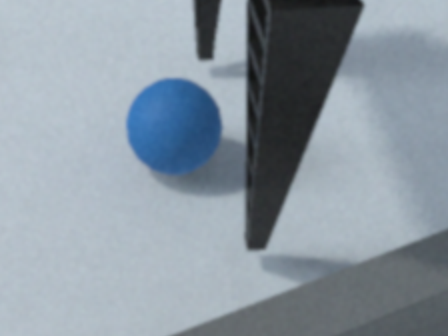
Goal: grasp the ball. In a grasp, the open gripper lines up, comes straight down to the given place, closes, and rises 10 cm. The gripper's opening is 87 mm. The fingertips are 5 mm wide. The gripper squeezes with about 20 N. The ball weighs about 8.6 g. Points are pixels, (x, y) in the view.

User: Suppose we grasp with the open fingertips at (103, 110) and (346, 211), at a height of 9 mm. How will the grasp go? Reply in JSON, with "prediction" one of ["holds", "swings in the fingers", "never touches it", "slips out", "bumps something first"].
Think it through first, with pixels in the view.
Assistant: Way in: clear.
The fingers overlap it by 21 mm from their tips.
Width at the pads: 29 mm
Once gripped, the pads press on it head-on.
Weight: about 8.6 g
Center of mass: (174, 126), 1 mm horizontally from the middle of where it's gripped
The pads can hold that.
Answer: {"prediction": "holds"}
